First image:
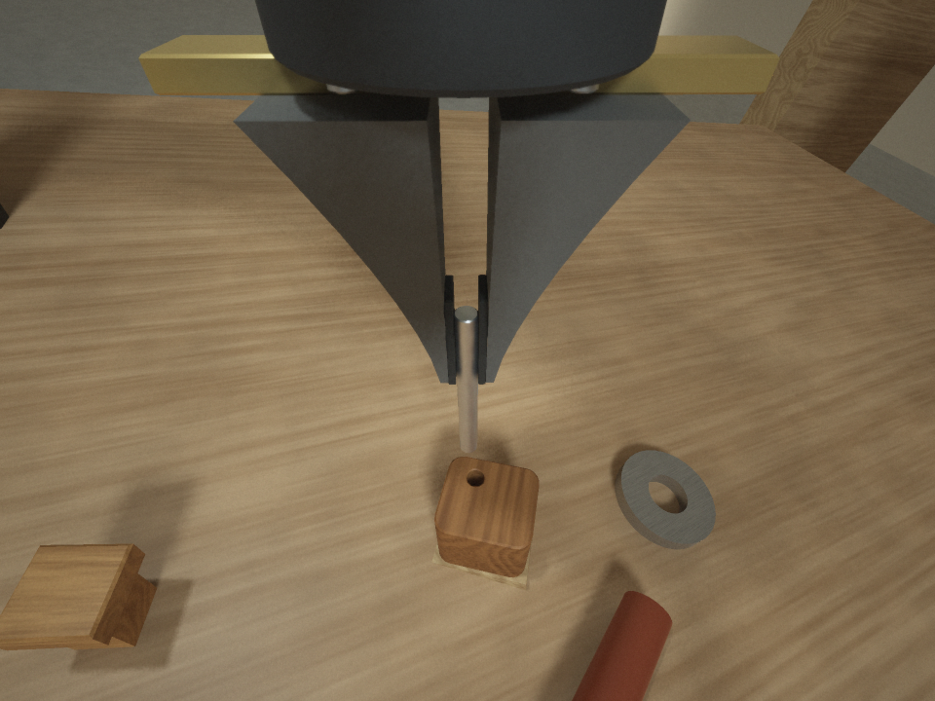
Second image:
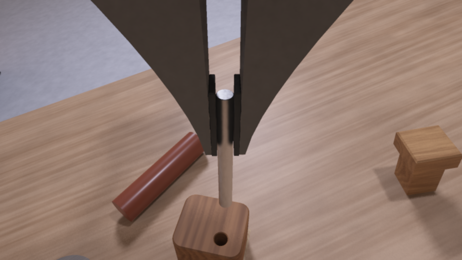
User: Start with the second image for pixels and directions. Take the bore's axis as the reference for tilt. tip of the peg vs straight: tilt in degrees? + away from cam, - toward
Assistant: -2°
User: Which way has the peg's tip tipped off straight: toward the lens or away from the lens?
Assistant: Toward the lens, by 2°.
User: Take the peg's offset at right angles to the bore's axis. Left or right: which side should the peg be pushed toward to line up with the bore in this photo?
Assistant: left
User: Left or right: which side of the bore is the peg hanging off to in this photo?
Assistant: right
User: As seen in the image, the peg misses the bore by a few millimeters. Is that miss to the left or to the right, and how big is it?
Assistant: To the right, 3.1 mm
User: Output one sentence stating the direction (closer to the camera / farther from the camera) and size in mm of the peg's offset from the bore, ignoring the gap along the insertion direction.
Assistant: The peg is 4.0 mm farther from the camera.
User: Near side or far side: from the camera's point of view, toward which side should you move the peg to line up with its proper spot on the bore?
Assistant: Near side
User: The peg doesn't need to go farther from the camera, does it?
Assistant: No, it doesn't.
